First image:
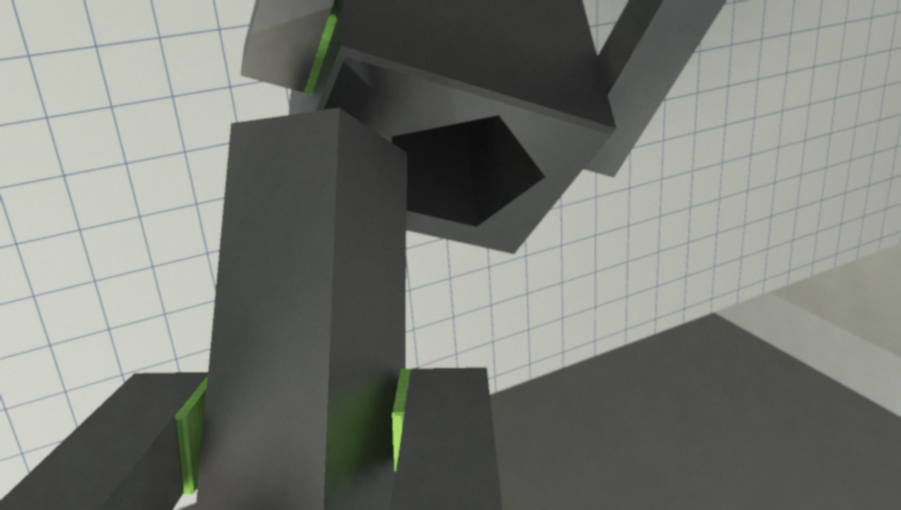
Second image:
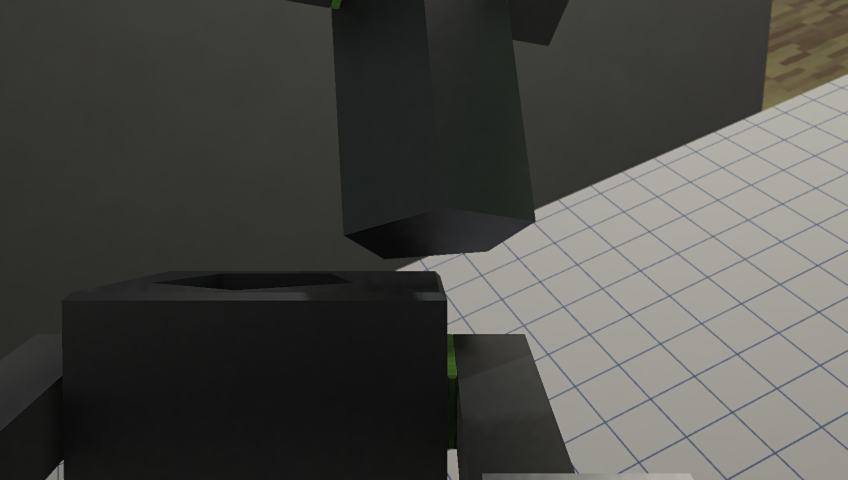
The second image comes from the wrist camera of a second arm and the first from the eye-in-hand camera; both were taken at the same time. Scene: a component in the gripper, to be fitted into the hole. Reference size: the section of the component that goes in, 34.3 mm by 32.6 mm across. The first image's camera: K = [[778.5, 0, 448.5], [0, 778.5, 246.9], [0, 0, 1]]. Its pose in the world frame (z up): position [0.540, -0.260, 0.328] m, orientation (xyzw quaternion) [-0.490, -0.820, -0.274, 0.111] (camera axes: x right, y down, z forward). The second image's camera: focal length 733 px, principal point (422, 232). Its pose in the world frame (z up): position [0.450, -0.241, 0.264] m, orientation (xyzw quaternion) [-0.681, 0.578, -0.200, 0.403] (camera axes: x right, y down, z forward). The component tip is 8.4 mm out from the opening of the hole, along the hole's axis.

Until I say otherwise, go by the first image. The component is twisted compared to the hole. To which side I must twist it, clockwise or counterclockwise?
Clockwise
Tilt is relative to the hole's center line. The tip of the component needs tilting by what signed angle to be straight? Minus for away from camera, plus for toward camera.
-17°
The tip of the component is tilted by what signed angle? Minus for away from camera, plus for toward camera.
+17°
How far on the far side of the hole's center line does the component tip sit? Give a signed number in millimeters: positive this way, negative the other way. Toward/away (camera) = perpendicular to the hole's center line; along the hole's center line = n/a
-16.7
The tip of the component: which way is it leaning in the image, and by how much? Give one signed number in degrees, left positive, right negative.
-2°
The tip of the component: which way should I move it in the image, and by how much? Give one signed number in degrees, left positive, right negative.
2°
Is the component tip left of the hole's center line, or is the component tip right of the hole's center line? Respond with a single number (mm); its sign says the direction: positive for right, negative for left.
-30.2
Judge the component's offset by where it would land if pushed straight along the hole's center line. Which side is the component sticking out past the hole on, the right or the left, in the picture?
left
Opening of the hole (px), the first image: (460, 175)
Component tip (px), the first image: (315, 150)
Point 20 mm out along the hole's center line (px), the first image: (466, 245)
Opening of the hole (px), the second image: (259, 279)
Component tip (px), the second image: (439, 236)
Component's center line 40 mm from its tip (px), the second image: (421, 43)
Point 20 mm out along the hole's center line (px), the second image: (259, 175)
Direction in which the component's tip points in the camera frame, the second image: [0.08, 0.96, -0.27]
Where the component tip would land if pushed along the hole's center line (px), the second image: (438, 282)
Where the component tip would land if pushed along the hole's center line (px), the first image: (317, 121)
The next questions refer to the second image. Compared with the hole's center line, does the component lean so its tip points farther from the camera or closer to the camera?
Closer
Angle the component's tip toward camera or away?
away
